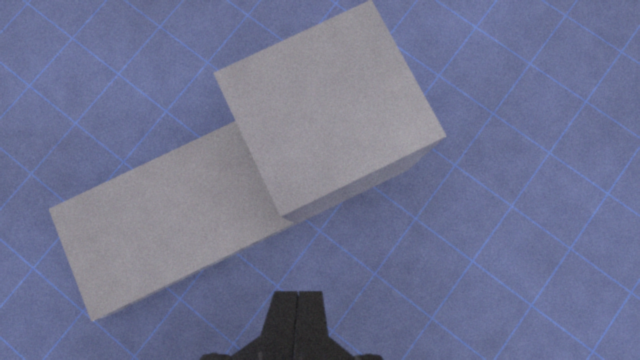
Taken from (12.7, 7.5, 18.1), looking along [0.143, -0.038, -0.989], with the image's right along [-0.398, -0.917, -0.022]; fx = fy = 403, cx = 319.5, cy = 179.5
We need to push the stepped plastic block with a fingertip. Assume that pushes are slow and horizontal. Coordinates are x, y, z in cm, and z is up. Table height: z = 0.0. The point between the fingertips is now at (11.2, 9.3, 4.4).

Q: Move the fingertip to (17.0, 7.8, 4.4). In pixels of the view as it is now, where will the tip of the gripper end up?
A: (271, 130)

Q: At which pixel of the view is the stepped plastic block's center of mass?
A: (282, 155)

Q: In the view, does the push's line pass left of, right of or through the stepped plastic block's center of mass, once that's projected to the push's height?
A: Through it

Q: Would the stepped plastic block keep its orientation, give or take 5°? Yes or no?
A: Yes

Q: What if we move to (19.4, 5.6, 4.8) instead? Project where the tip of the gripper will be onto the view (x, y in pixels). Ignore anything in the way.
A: (303, 41)

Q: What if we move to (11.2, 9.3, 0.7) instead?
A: (305, 289)

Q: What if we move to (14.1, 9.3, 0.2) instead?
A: (280, 227)

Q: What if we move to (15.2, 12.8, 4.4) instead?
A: (156, 233)
